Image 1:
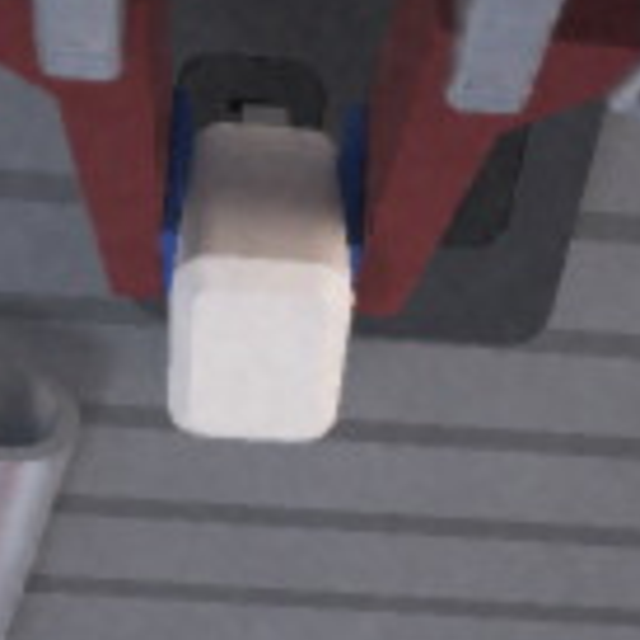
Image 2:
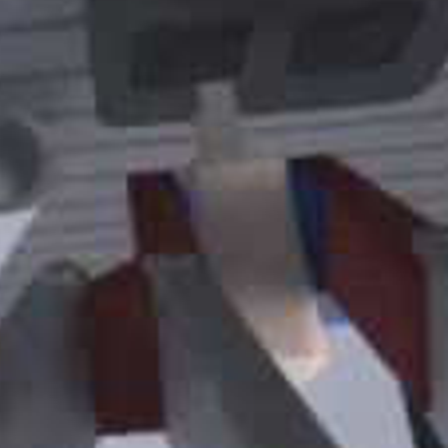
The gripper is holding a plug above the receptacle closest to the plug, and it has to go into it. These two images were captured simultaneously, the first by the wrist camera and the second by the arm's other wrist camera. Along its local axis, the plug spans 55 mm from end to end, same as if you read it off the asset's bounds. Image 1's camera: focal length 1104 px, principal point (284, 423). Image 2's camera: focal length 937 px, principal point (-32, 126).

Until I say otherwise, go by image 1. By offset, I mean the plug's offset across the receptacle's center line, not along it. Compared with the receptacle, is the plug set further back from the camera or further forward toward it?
Further forward
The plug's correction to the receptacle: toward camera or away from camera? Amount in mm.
Away from camera, 4 mm.
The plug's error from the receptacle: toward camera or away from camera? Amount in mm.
Toward camera, 4 mm.
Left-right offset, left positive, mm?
-2 mm
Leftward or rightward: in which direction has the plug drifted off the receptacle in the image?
Rightward
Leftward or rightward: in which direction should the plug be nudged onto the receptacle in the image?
Leftward
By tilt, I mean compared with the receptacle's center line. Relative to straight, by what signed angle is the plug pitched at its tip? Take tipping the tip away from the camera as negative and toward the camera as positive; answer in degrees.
+2°
